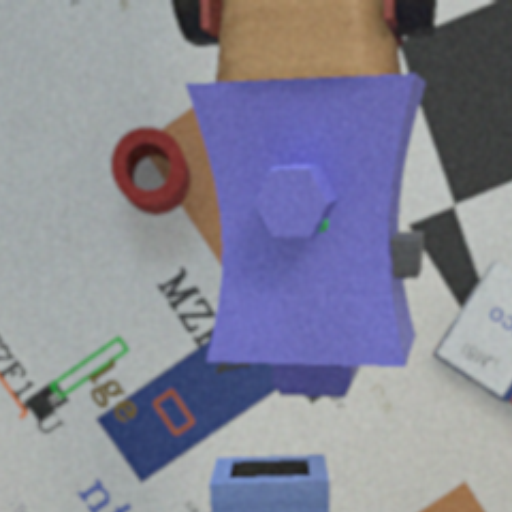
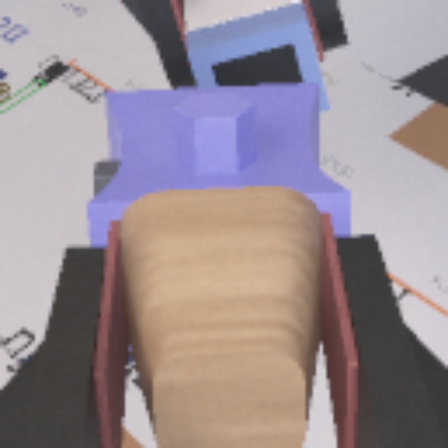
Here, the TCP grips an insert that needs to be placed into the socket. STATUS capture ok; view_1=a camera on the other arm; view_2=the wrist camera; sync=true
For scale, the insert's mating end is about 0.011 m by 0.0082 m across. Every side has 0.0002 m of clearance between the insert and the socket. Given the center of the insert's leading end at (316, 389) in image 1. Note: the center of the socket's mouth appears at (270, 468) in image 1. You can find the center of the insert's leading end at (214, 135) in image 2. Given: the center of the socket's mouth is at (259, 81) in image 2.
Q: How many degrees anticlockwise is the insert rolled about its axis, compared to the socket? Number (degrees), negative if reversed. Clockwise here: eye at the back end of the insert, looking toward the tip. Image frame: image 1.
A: -13
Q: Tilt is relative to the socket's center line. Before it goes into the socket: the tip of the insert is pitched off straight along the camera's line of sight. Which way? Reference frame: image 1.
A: Away from the lens
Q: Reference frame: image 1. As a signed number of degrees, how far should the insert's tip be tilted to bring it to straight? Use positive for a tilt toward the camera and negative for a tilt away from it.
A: +6°
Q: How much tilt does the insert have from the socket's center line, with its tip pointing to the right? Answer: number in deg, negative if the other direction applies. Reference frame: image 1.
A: 0
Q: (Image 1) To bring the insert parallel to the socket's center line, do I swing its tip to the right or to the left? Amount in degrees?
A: 0°
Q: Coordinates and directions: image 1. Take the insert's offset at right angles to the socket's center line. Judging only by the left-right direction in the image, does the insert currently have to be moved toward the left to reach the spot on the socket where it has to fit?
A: Yes
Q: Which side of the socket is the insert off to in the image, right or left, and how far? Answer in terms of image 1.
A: Right, 7.1 mm
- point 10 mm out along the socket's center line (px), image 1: (267, 401)
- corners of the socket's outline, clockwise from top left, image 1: (232, 461), (308, 459), (310, 475), (229, 478)
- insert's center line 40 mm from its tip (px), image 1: (311, 68)
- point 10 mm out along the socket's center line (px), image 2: (265, 114)
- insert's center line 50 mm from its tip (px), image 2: (225, 331)
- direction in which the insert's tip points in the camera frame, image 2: [-0.04, -0.44, 0.90]
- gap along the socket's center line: 11.4 mm
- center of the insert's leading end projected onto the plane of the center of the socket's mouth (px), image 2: (210, 96)
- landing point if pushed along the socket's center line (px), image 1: (318, 466)
